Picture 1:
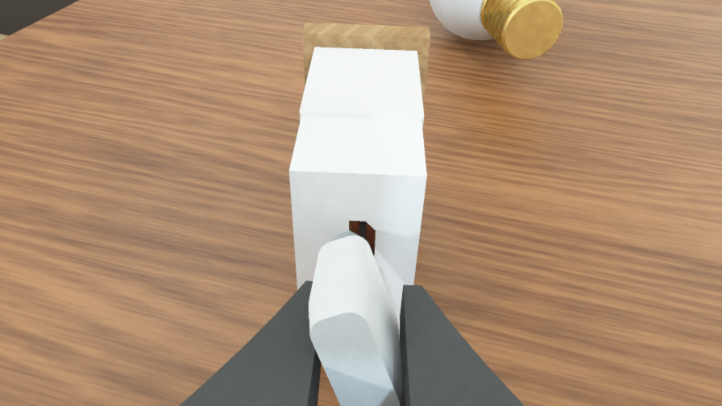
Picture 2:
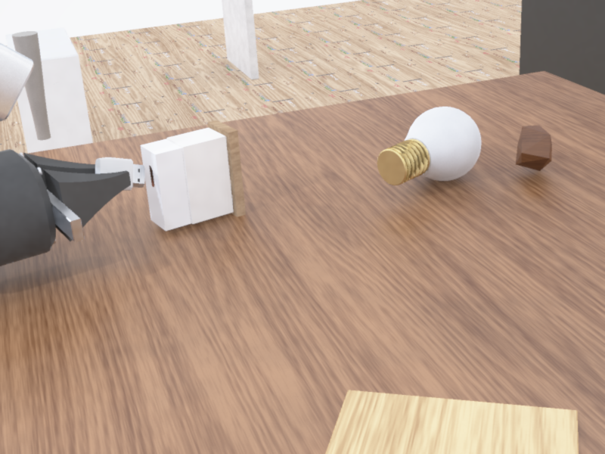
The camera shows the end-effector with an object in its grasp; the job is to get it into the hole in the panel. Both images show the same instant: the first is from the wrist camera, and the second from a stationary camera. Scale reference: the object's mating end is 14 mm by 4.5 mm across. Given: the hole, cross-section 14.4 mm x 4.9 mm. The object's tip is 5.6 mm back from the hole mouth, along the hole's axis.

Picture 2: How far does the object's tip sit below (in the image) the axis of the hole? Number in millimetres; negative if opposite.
-2
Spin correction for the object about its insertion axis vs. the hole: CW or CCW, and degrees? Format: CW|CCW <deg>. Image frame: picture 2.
CW 21
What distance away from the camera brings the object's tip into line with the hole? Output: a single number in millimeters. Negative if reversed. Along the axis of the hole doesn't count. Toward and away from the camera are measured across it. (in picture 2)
1
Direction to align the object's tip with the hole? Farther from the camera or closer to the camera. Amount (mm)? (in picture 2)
1 mm farther
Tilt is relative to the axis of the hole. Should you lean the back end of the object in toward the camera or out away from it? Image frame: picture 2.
away
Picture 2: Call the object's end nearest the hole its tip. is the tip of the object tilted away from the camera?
yes
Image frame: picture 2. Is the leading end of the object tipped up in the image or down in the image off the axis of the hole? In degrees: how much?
18° down
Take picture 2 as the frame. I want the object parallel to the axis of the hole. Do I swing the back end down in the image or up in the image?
down
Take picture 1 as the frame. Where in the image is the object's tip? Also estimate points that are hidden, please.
(360, 265)
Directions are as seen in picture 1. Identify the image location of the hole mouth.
(361, 250)
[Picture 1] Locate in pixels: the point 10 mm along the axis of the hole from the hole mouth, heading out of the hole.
(359, 290)
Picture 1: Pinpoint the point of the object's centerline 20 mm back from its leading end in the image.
(358, 326)
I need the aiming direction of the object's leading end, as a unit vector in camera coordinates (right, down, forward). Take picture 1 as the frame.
[0.01, -0.34, 0.94]
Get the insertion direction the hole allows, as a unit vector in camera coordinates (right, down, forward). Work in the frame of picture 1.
[0.03, -0.63, 0.78]
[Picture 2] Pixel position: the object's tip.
(143, 176)
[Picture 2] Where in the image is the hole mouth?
(152, 176)
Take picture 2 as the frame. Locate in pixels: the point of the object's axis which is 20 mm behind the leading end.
(113, 173)
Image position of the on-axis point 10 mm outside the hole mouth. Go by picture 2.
(137, 180)
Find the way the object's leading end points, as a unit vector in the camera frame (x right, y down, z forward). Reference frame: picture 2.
[0.81, 0.05, 0.58]
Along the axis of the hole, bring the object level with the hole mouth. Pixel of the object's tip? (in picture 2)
(151, 174)
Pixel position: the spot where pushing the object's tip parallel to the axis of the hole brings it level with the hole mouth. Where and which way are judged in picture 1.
(361, 243)
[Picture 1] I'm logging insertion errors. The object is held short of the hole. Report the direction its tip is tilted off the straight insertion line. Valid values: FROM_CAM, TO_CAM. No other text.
FROM_CAM
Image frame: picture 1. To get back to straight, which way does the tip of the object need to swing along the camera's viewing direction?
Toward the camera
